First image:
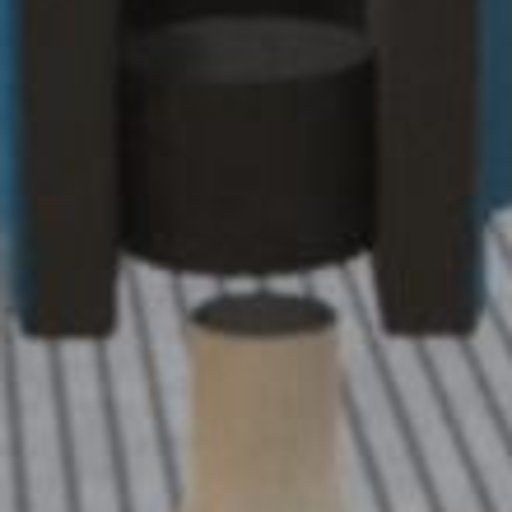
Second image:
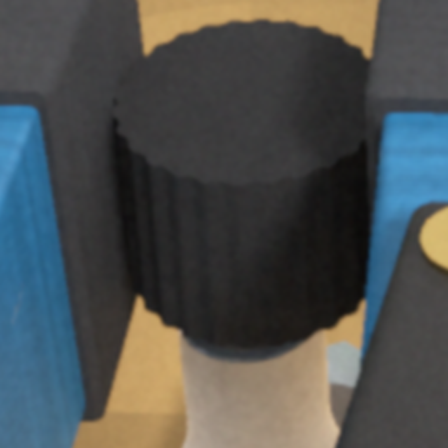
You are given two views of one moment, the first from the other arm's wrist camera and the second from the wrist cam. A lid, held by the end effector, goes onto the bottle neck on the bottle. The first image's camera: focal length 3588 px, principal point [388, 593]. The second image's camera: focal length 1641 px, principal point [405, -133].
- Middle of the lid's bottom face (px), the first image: [249, 239]
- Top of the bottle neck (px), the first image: [264, 313]
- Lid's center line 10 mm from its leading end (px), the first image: [245, 91]
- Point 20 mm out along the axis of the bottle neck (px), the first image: [263, 18]
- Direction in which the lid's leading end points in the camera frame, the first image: [0.01, 0.92, 0.39]
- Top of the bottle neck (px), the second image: [250, 306]
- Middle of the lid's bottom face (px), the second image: [258, 253]
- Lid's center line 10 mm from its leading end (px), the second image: [252, 132]
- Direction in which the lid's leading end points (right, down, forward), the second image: [-0.01, 0.87, 0.48]
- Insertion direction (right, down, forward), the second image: [0.02, 0.88, 0.48]
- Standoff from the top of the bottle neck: 5.1 mm
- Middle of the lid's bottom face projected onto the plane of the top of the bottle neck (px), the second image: [262, 310]
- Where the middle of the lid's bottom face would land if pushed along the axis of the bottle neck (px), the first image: [250, 312]

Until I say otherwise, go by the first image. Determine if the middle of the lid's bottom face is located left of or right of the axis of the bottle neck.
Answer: Left

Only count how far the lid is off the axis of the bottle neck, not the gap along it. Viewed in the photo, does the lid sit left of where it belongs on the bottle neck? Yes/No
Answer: Yes
